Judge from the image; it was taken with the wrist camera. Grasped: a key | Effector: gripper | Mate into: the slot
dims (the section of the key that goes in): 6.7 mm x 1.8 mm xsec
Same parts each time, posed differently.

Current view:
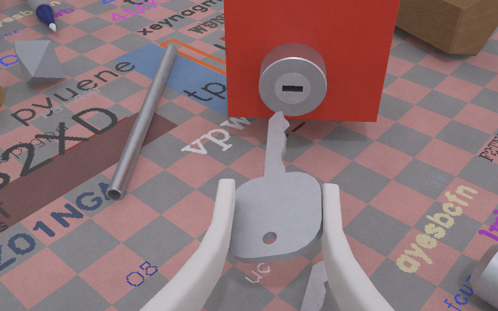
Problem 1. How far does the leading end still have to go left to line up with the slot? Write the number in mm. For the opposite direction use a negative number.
-4
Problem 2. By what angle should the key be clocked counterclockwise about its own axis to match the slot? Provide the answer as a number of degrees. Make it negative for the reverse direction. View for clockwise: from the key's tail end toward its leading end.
-19.0
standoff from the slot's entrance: 15 mm

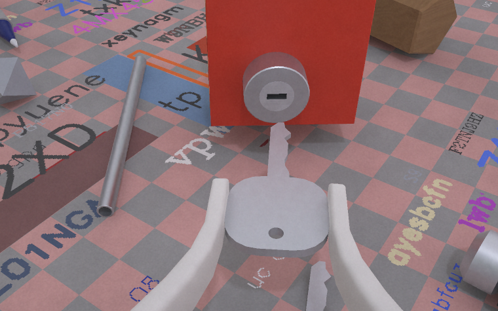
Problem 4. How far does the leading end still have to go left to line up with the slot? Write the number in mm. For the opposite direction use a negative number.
0
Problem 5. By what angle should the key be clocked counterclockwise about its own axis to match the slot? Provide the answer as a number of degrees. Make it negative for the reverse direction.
-0.9
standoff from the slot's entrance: 18 mm

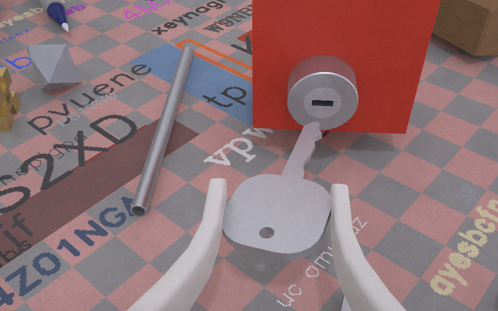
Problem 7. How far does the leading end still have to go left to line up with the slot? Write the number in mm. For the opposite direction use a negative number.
-2
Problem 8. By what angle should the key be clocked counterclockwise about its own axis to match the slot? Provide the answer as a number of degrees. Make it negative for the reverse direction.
-4.9
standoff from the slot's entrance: 9 mm

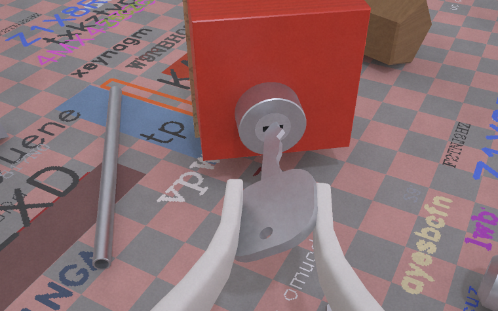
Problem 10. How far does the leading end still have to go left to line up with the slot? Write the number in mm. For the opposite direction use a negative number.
1
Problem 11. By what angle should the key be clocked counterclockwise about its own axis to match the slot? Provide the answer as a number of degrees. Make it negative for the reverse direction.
-30.7
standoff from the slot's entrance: 4 mm

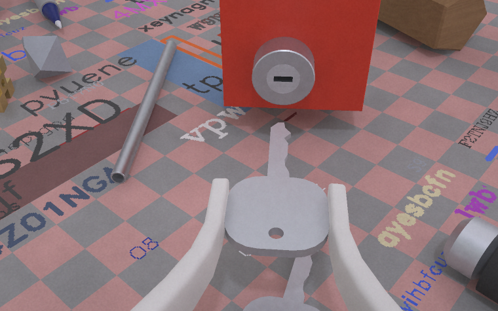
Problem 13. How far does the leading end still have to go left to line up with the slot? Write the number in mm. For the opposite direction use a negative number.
0
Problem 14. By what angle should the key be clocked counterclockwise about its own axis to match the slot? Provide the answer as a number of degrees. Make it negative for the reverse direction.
0.0
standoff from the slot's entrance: 30 mm

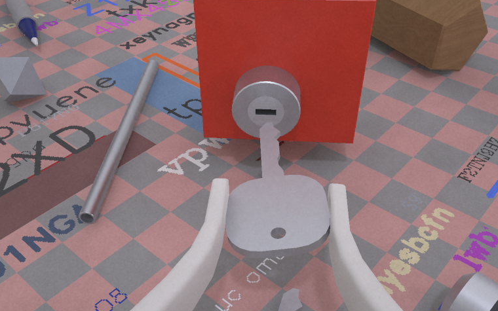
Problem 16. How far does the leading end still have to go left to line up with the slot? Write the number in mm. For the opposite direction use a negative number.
2
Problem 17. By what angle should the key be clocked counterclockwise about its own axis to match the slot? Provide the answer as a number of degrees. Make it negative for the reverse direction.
-8.0
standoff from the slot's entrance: 8 mm

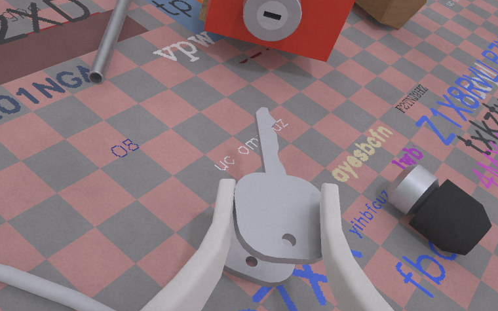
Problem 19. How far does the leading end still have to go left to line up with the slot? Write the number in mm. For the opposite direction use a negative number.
-5
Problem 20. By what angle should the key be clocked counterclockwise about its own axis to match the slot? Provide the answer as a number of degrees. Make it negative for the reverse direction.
0.7
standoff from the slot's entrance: 60 mm

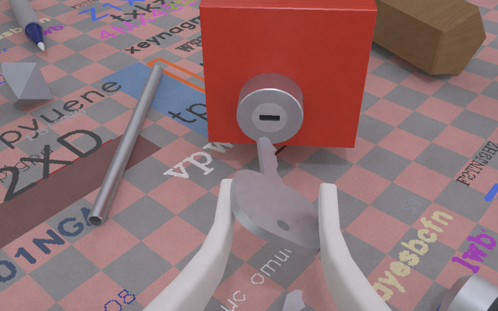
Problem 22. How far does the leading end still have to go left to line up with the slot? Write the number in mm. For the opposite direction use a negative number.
-1
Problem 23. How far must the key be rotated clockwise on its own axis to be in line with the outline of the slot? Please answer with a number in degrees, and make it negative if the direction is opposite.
-29.7
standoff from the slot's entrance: 11 mm
